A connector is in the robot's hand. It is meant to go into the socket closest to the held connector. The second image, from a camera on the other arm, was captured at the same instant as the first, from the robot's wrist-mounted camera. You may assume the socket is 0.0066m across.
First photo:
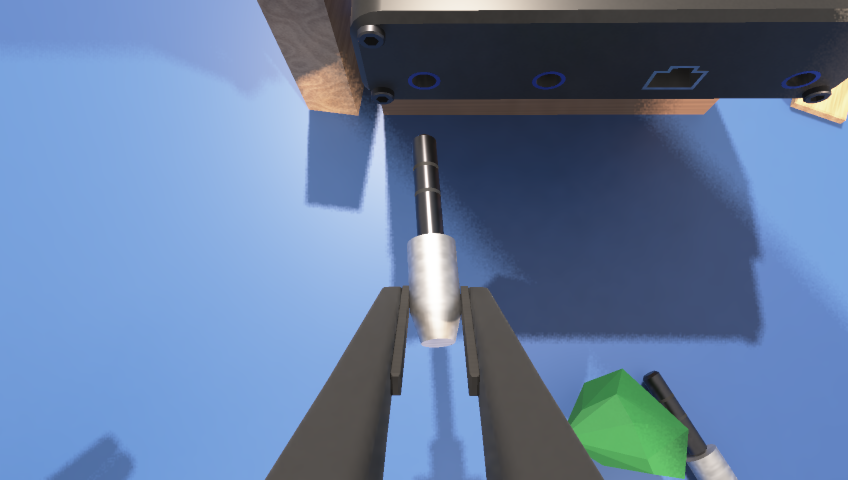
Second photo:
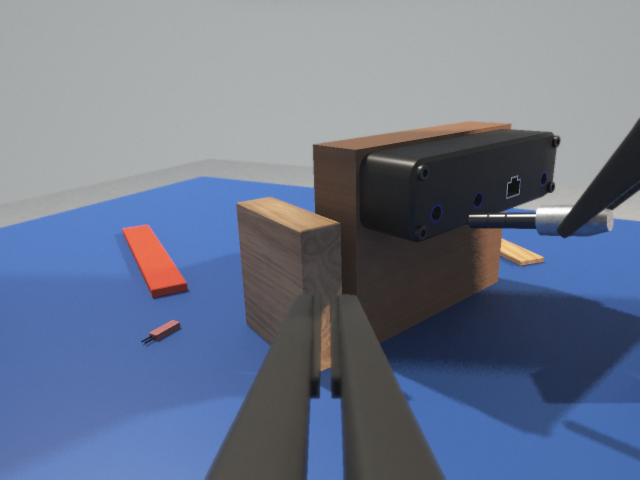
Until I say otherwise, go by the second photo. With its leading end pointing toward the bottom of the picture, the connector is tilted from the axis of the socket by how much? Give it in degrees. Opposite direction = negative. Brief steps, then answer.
Leading end at (469, 220)
50 mm back along its center line: (599, 220)
If it were straight, that would be at (594, 247)
The difference has a component of 28.0 px toward the top of the picture
At about 2.88 px/mm, that's 28.0 / 2.88 = 9.7 mm
Its tail end leans asin(9.7 / 50) = 11° that way, so its leading end points toward the bottom of the picture
Final answer: +11

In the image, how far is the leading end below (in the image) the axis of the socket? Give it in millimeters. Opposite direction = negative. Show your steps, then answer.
Leading end at (469, 220), socket at (436, 213)
Gap along the axis ≈ 17.1 mm
Pushed straight in, it lands at (436, 213)
Its miss has a component of 0.0 px toward the top of the picture
Scale that way ≈ 2.25 px/mm
Offset = 0.0 / 2.25 = 0.0 mm
Final answer: 0.0

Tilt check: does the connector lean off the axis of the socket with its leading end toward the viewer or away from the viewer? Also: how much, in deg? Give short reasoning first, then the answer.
If it were straight, the connector would be seen about 59° from end-on
It's seen about 60° from end-on
Its tail end leans 60 - 59 = 1° away from the viewer, so its leading end points toward the viewer
Final answer: 1° toward
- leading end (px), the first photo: (423, 139)
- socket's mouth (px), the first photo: (424, 81)
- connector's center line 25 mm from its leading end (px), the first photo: (429, 225)
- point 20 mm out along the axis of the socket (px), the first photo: (423, 149)
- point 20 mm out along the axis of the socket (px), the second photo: (476, 222)
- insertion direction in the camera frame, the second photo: [-0.66, -0.22, 0.72]
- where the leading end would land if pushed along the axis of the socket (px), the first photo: (424, 81)
